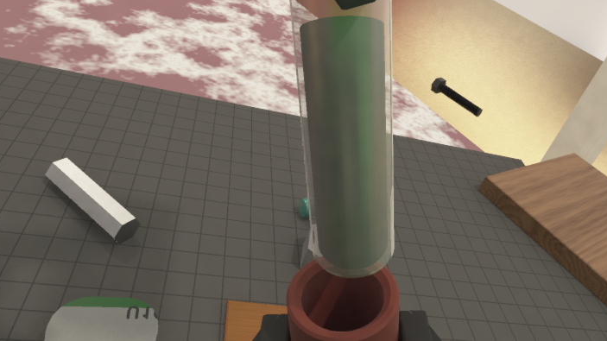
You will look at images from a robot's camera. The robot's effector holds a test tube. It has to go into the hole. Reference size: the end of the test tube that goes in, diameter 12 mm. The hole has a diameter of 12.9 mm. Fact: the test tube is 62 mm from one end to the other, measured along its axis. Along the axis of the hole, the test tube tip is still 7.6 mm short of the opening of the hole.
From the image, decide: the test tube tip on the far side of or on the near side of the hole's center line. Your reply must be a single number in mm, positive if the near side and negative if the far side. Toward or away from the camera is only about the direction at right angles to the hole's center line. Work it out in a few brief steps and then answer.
Tip at [353, 252], hole at [342, 291]
Gap along the axis ≈ 7.6 mm
Pushed straight in, it lands at [354, 288]
Its miss has a component of 2.2 px to the far side
Scale that way ≈ 5.09 px/mm
Offset = 2.2 / 5.09 = 0.4 mm
Answer: -0.4
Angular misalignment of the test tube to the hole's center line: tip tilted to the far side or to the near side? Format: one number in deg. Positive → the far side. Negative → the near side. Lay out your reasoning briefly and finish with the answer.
Tip at [353, 252]
30 mm back along its center line: [343, 58]
If it were straight, that would be at [347, 65]
The difference has a component of 7.8 px to the far side
At about 3.23 px/mm, that's 7.8 / 3.23 = 2.4 mm
Its back end leans asin(2.4 / 30) = 5° that way, so its tip points to the near side
Answer: -5
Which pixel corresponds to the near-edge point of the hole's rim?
[343, 326]
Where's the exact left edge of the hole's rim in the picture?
[300, 293]
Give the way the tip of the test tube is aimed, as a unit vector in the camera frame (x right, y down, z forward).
[0.05, 0.91, 0.41]
